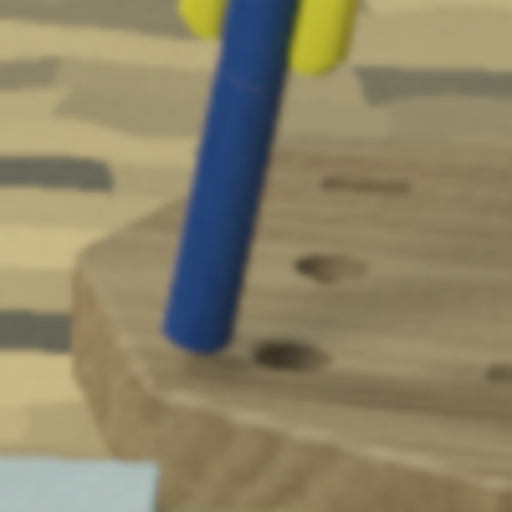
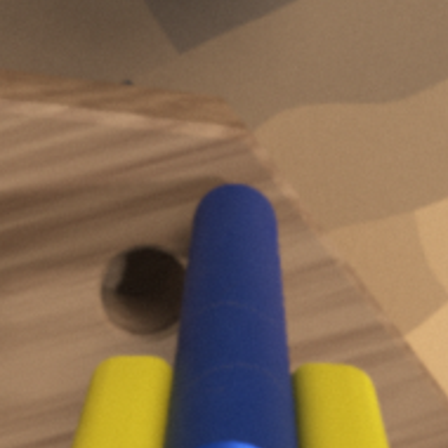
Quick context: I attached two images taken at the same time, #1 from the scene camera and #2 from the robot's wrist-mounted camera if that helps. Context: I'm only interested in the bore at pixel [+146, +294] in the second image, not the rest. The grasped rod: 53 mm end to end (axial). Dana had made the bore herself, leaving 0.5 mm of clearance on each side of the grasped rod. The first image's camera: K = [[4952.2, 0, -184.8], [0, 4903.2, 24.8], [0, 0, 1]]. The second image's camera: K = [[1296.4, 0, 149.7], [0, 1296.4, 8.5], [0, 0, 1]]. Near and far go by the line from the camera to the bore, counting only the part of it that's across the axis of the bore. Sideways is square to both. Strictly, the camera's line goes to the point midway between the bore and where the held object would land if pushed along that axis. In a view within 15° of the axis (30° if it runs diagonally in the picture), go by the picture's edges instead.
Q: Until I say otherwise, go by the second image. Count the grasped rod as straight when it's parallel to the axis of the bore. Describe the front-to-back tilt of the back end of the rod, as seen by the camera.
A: Leaning toward the camera
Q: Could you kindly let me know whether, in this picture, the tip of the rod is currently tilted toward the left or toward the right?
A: The tip is tilted toward the right.
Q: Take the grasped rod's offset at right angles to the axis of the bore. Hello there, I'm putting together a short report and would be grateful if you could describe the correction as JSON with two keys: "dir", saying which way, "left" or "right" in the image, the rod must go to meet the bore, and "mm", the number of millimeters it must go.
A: {"dir": "left", "mm": 10.2}
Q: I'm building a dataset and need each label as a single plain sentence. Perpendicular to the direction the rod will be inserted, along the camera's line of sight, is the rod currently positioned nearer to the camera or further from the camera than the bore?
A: It is positioned nearer to the camera.
